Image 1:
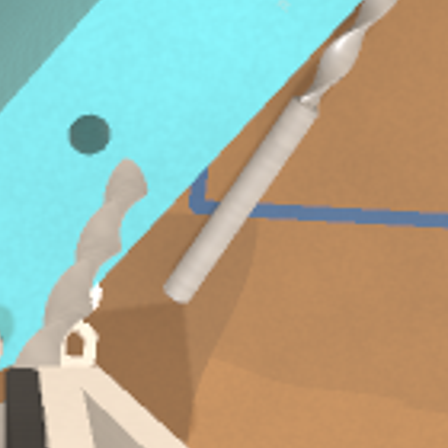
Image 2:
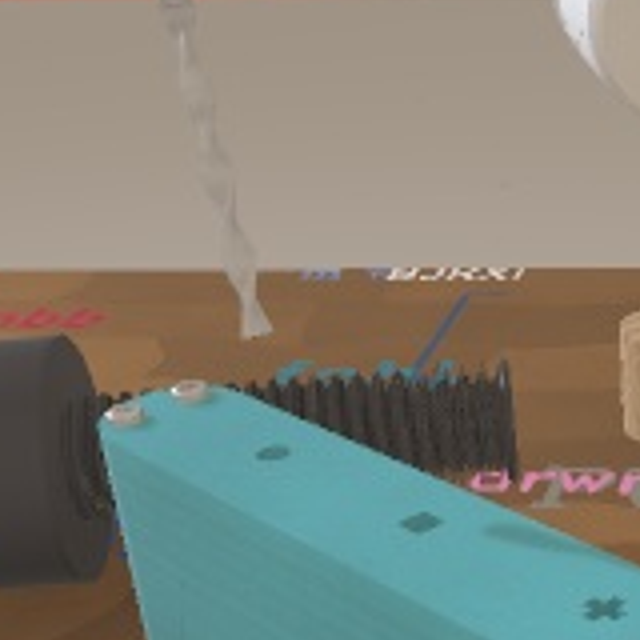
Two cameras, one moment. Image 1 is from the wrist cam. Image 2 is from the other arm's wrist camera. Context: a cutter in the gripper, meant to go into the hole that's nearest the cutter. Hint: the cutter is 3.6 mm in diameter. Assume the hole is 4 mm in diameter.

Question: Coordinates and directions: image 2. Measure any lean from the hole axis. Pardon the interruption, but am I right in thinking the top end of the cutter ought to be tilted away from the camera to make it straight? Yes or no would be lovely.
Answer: No

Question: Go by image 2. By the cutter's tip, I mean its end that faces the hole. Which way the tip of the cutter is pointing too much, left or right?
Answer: It points too much to the right.

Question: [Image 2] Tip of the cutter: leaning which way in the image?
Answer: Right

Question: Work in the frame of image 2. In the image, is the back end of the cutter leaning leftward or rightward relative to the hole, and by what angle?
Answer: Leftward, 4.5°

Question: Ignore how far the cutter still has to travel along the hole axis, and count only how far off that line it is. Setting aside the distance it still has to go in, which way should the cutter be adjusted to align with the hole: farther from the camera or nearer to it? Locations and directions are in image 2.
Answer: Farther

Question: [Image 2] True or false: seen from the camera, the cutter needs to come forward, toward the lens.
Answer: False

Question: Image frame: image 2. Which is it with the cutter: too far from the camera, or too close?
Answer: Too close to the camera, 3.0 mm.
